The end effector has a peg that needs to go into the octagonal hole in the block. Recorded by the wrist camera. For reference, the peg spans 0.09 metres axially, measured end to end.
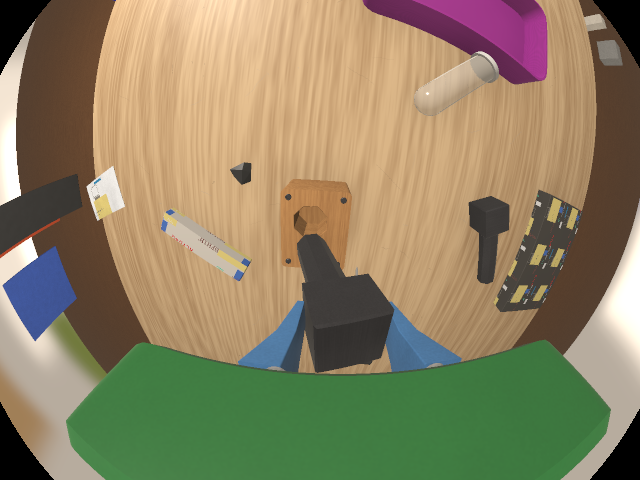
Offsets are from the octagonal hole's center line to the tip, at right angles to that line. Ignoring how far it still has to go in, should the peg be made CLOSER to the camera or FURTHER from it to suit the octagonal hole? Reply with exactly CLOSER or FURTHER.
CLOSER
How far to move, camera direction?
16 mm toward the camera.
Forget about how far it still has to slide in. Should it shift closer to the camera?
Yes
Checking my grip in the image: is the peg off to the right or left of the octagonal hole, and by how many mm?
Right, 4 mm
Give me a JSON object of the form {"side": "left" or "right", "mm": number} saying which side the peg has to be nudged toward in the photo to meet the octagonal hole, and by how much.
{"side": "left", "mm": 4}
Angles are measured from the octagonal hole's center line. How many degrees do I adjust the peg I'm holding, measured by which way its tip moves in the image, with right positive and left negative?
14.5°
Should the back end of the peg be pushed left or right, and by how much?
Left, 14.5°
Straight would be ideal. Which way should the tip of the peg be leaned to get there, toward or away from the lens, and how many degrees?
Toward the lens, 3.4°
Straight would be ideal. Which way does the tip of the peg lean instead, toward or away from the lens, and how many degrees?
Away from the lens, 3.4°
